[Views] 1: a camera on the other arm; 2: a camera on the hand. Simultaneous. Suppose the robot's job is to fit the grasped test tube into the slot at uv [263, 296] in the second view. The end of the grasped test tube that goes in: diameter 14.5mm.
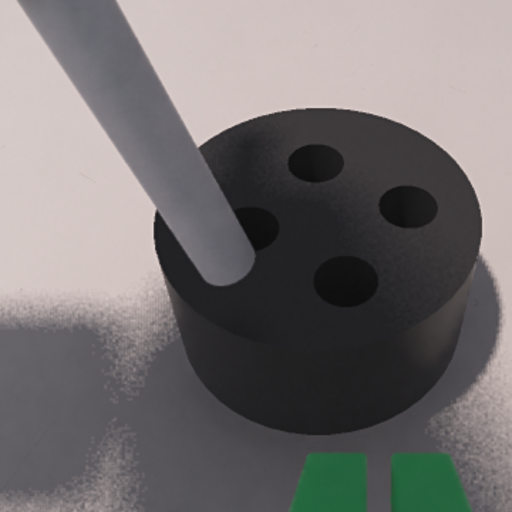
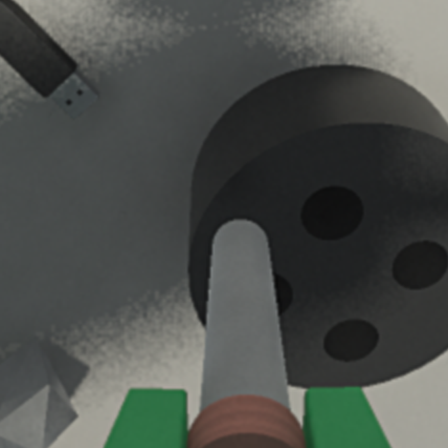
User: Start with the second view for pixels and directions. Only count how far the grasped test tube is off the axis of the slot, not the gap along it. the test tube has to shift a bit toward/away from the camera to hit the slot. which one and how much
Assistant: away, 30.5 mm

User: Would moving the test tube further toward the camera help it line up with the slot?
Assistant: No

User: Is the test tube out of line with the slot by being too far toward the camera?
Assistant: Yes

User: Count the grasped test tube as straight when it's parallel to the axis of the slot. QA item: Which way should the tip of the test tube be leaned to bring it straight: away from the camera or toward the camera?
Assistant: The tip should be leaned 14.1° toward the camera.

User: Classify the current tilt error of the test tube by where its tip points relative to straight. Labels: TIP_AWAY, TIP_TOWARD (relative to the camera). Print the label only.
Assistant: TIP_AWAY

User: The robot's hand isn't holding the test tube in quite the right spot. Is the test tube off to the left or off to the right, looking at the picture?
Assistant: It's off to the left.

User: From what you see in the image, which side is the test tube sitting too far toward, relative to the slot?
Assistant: The left

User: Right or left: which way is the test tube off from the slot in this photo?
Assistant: It's off to the left.
